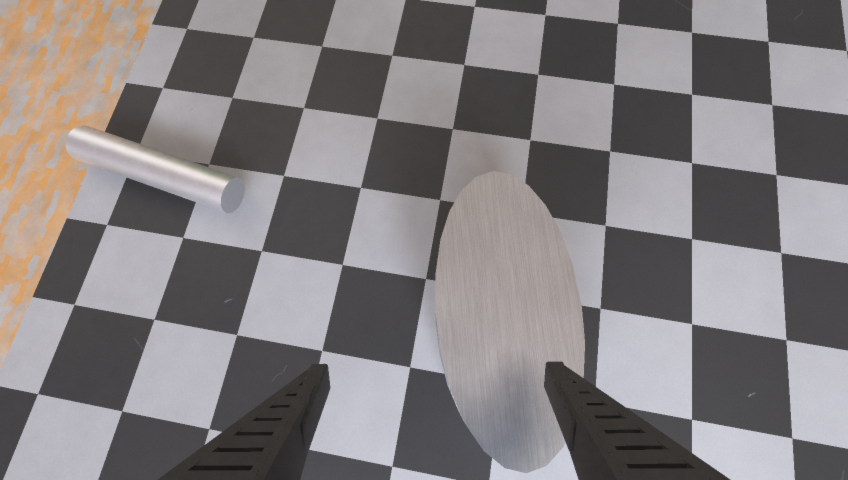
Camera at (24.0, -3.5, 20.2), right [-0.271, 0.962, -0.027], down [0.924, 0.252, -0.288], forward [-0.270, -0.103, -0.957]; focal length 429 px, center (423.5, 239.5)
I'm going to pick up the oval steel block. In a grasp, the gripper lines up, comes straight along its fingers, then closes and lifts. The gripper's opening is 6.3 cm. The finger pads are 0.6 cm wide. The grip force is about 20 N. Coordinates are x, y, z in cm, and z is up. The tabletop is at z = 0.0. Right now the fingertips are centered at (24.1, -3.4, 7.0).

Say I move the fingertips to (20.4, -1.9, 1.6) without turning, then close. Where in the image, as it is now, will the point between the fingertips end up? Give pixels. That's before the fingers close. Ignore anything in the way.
(494, 296)

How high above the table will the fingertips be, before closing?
1.6 cm

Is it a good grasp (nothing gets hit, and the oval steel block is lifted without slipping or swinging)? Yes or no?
Yes

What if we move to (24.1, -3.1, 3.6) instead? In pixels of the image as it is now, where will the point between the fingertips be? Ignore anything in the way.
(445, 376)

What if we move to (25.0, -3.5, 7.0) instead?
(427, 404)
